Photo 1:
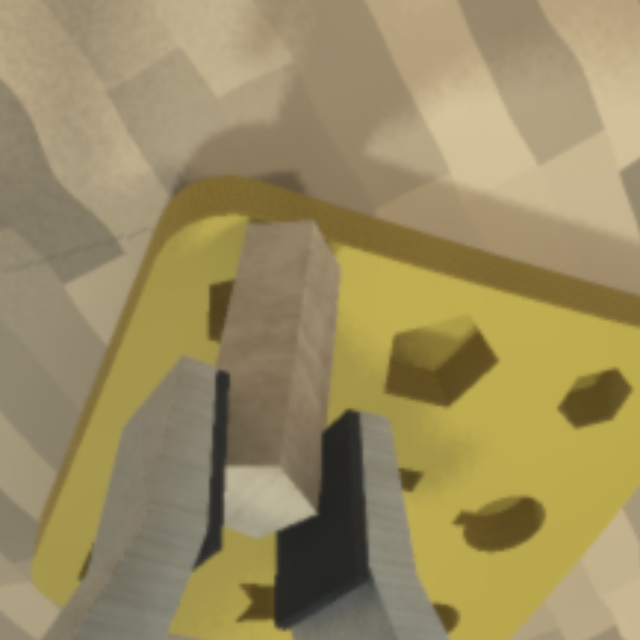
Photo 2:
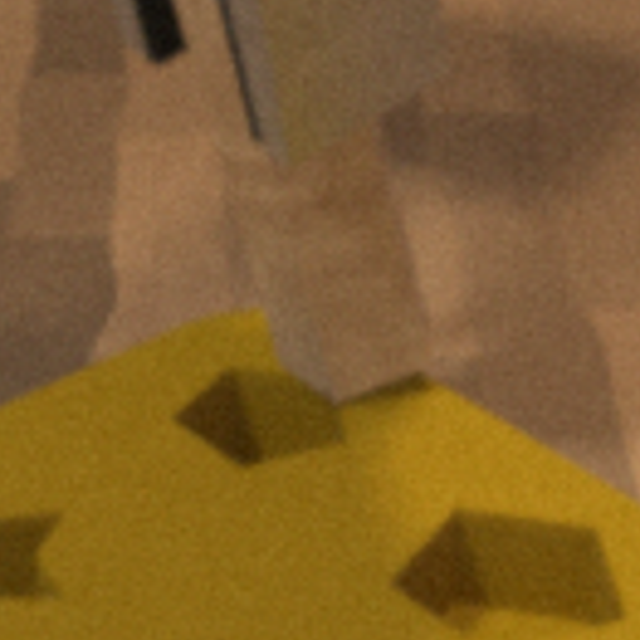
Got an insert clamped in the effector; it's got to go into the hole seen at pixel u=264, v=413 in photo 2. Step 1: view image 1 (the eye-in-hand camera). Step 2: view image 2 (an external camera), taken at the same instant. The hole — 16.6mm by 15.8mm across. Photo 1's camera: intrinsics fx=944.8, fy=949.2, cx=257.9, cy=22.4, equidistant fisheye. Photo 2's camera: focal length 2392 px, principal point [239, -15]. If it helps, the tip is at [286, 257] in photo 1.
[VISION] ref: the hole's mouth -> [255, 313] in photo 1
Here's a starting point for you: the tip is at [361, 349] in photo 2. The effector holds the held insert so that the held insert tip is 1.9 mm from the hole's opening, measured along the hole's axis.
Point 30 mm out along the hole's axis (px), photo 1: [266, 449]
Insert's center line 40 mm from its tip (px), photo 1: [249, 481]
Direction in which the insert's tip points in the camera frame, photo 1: [0.13, -0.44, 0.89]
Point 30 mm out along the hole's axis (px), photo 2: [260, 126]
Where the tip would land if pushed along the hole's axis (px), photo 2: [361, 366]
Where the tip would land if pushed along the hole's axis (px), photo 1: [285, 250]
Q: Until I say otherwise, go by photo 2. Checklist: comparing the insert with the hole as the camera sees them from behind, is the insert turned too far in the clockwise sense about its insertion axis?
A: Yes
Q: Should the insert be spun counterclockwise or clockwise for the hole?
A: Counterclockwise
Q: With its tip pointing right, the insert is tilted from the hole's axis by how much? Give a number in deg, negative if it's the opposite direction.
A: 13
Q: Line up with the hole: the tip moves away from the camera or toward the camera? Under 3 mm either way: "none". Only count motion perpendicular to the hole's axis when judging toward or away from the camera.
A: Toward
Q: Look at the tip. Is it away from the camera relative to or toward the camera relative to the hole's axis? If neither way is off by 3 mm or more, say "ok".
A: Away
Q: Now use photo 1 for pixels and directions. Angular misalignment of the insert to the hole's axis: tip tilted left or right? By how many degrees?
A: Right, 11°
